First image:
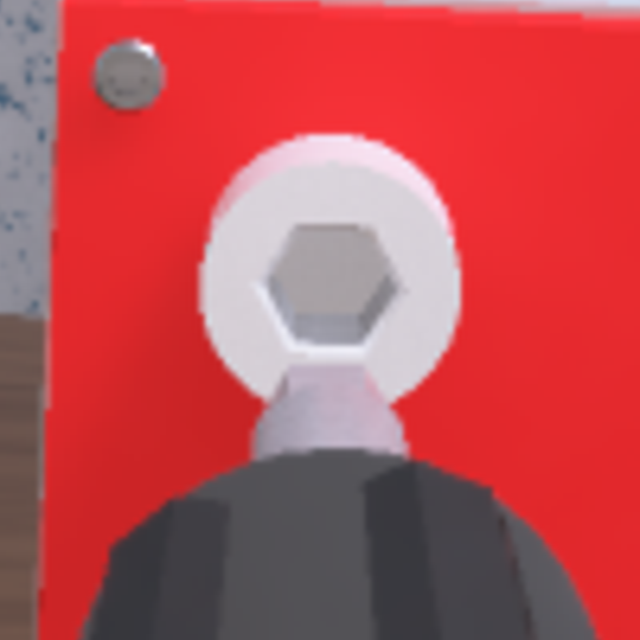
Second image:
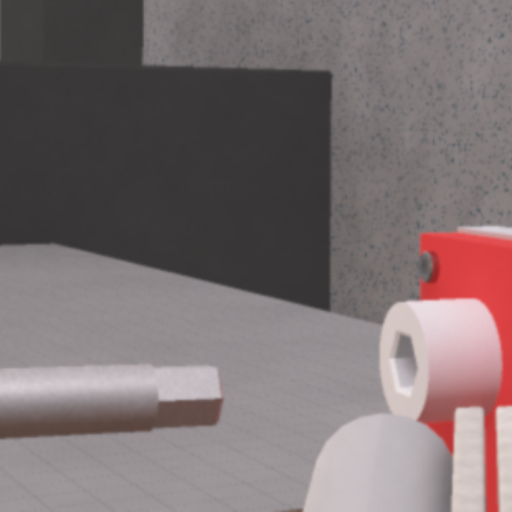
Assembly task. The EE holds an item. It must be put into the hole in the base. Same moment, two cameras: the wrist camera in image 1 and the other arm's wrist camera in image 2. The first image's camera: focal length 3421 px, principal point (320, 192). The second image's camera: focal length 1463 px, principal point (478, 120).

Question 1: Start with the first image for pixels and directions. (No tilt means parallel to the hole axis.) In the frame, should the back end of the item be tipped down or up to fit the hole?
down
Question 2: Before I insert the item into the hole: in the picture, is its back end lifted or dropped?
Lifted
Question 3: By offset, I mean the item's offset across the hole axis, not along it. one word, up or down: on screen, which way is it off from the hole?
down
